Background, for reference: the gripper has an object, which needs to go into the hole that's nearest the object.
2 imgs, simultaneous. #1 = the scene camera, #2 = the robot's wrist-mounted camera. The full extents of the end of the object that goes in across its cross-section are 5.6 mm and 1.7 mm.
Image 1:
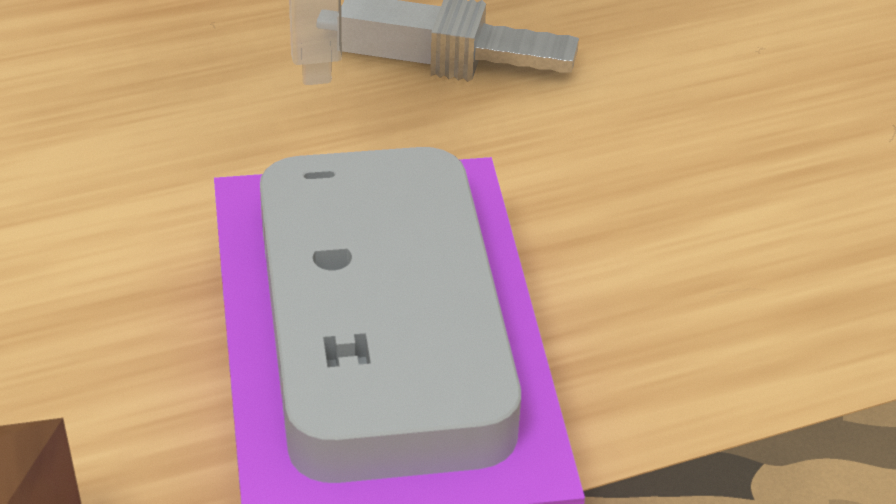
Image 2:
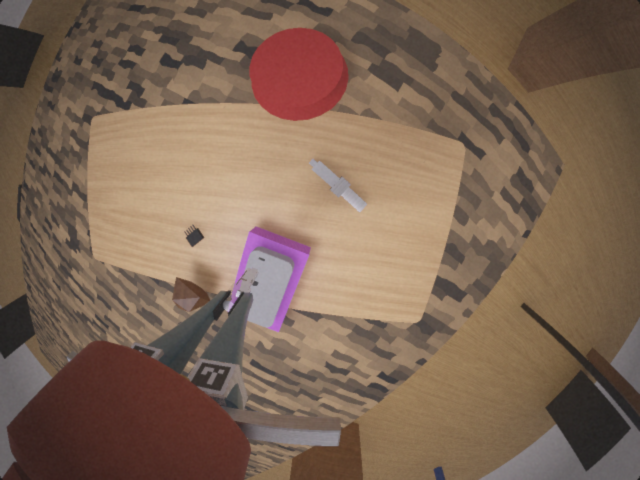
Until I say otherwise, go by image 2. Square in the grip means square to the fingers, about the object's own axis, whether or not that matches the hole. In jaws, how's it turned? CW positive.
+18°
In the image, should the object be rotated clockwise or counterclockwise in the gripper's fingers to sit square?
counterclockwise
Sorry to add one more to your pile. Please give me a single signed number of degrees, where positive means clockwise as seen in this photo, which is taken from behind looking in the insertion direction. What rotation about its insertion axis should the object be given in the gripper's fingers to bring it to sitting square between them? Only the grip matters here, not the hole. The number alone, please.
-18
